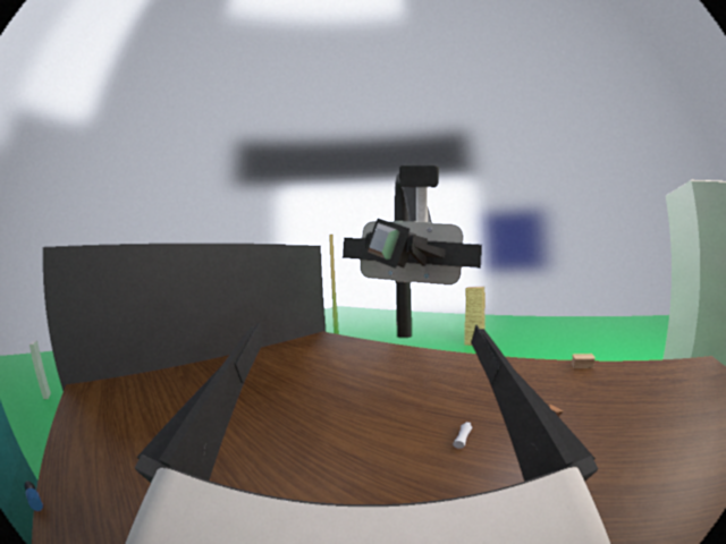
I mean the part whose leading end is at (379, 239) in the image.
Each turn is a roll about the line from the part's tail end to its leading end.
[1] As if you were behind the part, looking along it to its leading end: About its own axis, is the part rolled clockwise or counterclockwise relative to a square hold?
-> Counterclockwise
